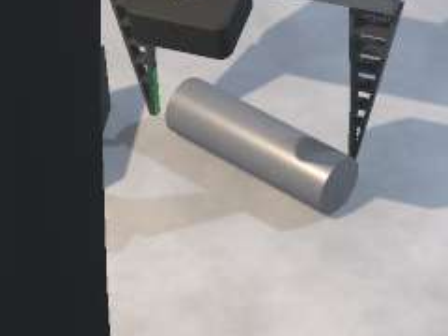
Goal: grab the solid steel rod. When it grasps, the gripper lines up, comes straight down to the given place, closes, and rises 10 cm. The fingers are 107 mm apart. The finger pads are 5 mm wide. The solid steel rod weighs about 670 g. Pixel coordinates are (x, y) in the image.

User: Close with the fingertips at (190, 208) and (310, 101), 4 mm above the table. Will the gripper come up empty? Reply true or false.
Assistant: false
